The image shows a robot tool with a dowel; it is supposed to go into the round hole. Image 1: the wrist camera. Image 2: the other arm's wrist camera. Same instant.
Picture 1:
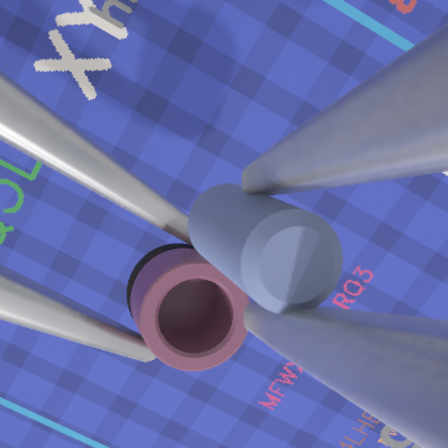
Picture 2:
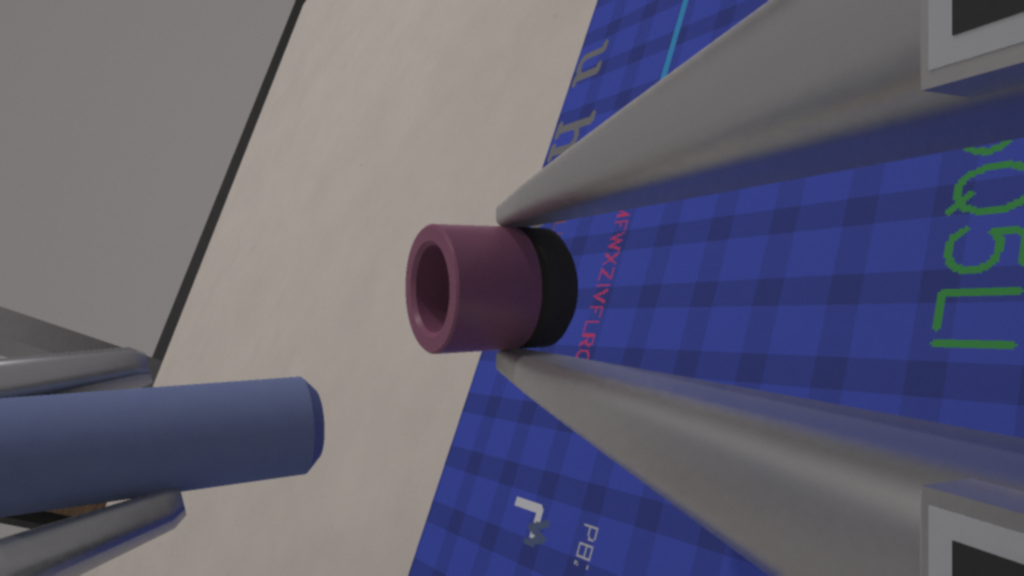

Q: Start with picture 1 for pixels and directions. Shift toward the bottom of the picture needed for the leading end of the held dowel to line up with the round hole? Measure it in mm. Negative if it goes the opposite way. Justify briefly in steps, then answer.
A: Tip at (225,222), round hole at (196,317)
Gap along the axis ≈ 22.0 mm
Pushed straight in, it lands at (199,207)
Its miss has a component of 109.6 px toward the top of the picture
Scale that way ≈ 5.17 px/mm
Offset = 109.6 / 5.17 = 21.2 mm
Final answer: +21.2
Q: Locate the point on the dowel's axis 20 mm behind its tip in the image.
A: (256,241)
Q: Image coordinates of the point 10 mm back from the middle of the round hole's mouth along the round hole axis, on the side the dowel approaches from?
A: (207,329)
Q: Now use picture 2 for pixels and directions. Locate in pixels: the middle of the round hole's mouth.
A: (428,289)
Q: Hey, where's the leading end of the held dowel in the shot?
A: (315,423)
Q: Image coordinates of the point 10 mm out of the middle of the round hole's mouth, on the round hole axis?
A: (371,289)
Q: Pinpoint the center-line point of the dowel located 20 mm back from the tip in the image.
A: (155,440)
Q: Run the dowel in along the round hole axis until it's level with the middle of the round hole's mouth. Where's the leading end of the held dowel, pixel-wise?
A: (457,408)
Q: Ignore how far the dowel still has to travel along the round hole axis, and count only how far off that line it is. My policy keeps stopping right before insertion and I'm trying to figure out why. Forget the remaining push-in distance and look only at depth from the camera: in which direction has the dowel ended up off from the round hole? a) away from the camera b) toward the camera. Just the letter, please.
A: b
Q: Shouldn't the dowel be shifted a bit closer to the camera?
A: No
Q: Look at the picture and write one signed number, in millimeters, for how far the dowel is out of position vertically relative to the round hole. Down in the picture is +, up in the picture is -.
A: +19.4 mm
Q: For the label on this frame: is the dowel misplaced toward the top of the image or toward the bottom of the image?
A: Bottom
